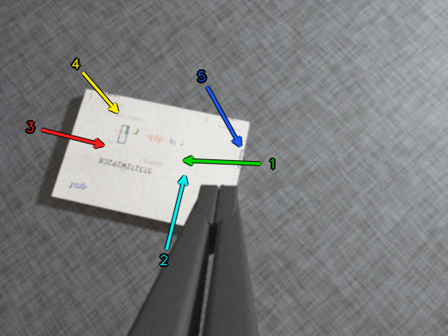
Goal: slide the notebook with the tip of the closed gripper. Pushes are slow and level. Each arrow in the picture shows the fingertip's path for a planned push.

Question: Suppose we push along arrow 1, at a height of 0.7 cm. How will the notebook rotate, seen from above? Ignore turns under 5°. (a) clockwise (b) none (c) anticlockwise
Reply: b
